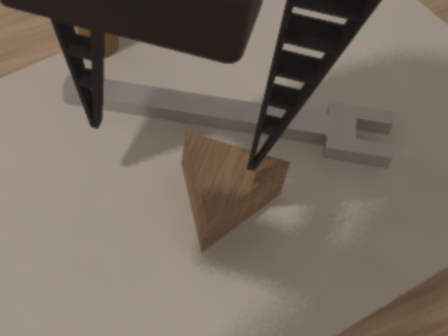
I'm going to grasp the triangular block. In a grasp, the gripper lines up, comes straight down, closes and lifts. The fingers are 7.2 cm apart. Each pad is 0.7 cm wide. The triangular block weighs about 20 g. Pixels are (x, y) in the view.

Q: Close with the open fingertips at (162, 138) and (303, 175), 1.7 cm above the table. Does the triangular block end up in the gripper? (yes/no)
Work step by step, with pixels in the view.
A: Way in: clear.
The fingers overlap it by 0.9 cm from their tips.
Width at the pads: 5.2 cm
Once gripped, the pads press on it head-on.
Weight: about 20 g
Center of mass: (224, 187), 1.6 cm horizontally from the middle of where it's gripped
The pads can hold that.
Answer: yes
